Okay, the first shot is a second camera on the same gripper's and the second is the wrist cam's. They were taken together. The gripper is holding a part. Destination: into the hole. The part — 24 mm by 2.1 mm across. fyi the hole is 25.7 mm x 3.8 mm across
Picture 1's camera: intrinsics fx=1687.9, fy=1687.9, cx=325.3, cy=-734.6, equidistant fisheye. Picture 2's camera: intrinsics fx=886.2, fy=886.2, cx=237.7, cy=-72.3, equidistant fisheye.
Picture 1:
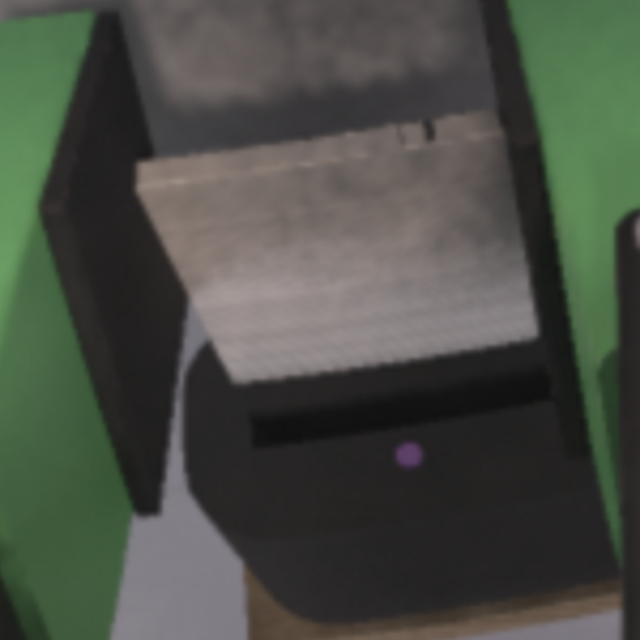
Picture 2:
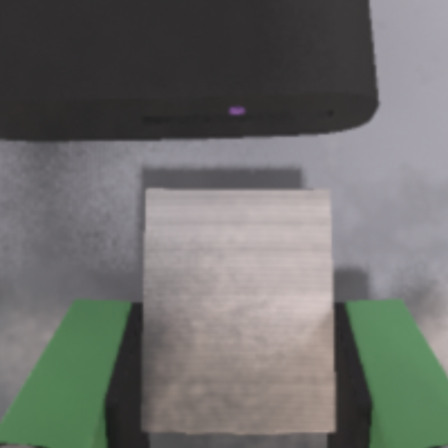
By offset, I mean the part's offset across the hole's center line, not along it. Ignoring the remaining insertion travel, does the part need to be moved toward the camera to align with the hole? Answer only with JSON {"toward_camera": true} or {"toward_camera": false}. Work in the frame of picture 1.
{"toward_camera": true}

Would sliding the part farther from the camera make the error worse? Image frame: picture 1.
Yes

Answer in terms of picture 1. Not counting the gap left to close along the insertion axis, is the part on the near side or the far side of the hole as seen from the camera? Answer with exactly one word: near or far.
far

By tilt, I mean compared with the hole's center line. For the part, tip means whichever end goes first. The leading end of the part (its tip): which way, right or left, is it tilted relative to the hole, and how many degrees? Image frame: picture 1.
Left, 2°

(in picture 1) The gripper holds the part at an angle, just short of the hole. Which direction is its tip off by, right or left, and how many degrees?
Left, 2 degrees
